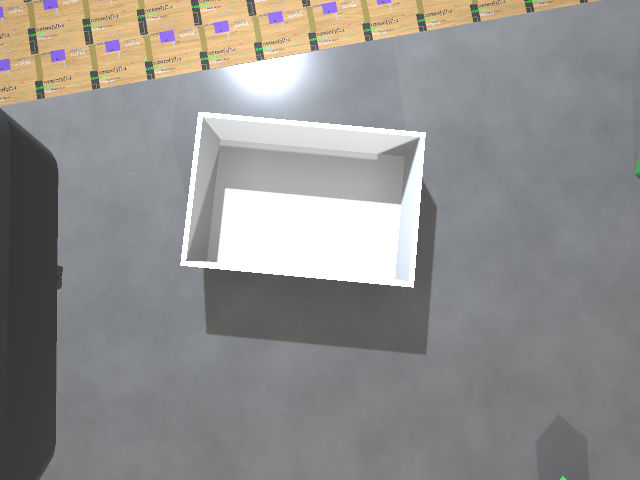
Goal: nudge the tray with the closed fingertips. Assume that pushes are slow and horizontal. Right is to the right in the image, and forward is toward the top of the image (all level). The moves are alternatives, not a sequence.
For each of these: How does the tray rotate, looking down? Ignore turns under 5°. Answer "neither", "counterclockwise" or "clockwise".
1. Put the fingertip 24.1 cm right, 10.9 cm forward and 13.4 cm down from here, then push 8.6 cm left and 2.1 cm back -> counterclockwise
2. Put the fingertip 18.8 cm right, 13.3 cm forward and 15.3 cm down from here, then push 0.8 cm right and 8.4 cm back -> clockwise
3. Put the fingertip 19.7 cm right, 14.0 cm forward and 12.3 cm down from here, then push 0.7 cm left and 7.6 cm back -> clockwise
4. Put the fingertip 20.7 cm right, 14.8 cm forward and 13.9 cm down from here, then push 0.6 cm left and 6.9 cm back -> clockwise
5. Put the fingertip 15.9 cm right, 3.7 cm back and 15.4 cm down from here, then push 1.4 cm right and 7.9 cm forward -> counterclockwise
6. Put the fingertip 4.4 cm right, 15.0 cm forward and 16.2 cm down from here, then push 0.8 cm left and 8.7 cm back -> counterclockwise
